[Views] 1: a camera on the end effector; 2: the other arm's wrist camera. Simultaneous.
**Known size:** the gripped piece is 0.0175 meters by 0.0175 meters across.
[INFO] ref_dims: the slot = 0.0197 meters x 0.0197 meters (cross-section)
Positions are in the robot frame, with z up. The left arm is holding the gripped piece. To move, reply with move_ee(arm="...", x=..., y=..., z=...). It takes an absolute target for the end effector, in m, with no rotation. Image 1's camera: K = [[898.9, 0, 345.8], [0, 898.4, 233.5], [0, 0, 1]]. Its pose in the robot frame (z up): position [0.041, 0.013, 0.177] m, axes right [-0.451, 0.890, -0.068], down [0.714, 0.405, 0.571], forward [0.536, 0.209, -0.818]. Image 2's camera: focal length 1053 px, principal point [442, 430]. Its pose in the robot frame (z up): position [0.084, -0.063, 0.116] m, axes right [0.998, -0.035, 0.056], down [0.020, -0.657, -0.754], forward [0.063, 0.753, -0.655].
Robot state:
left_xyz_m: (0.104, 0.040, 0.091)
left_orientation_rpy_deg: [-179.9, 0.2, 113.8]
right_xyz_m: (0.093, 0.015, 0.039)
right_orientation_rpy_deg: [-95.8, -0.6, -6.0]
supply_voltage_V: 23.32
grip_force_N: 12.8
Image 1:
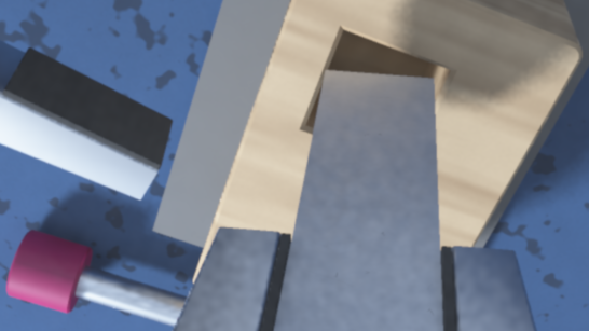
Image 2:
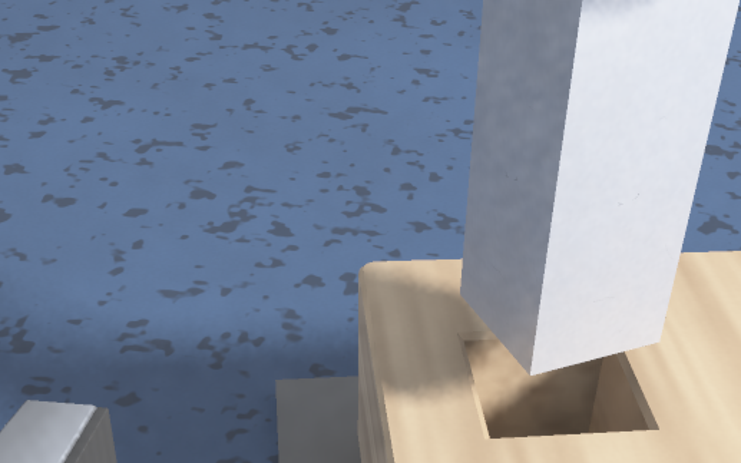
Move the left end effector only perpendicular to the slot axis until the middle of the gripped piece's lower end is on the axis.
move_ee(arm="left", x=0.105, y=0.040, z=0.091)
